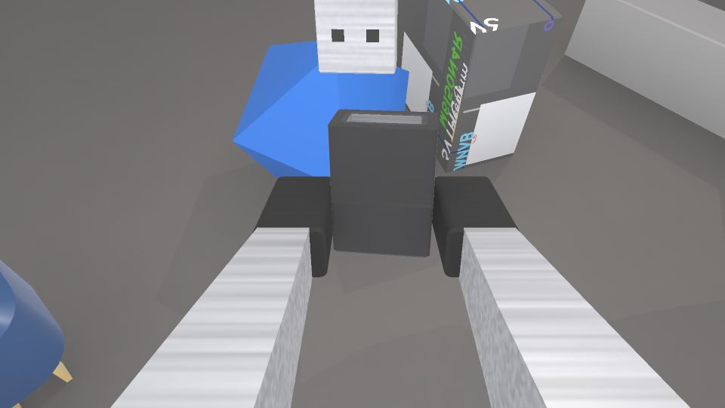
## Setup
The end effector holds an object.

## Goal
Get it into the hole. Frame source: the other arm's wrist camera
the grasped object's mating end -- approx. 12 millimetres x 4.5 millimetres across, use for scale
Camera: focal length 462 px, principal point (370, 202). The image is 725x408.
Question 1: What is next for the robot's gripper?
Tilt the object's tail end 4° farther from the camera, pivoting on its leading end. Shift the object 4.4 mm right and 0.6 mm closer to the camera. Then guide it straight in.
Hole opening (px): (385, 118)
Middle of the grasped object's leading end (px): (358, 70)
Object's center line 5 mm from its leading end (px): (357, 37)
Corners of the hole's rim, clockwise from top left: (350, 113), (422, 116), (421, 124), (346, 121)
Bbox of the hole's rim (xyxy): [346, 113, 422, 124]
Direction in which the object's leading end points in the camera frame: [0.01, 0.86, 0.51]
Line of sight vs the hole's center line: 73°
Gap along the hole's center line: 7.8 mm
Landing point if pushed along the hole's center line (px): (358, 117)
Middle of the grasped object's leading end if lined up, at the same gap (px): (385, 70)
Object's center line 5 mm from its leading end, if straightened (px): (357, 37)
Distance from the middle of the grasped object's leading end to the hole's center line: 4.4 mm
